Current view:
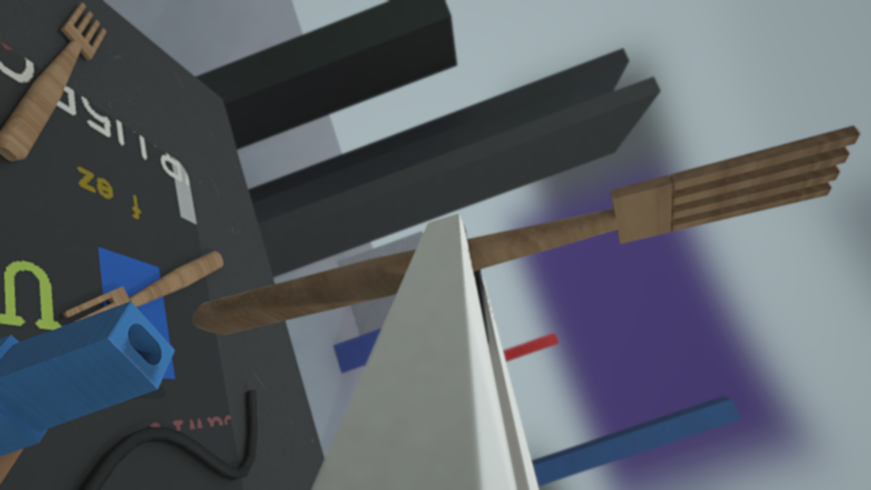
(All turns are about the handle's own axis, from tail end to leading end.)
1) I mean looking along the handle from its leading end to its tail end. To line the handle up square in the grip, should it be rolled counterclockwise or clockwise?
Counterclockwise

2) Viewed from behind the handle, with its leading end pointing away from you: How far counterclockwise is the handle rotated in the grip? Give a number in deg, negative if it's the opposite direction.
26

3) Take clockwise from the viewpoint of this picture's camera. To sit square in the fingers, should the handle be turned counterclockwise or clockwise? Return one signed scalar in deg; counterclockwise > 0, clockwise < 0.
-26

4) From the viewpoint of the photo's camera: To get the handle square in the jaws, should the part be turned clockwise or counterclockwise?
Clockwise
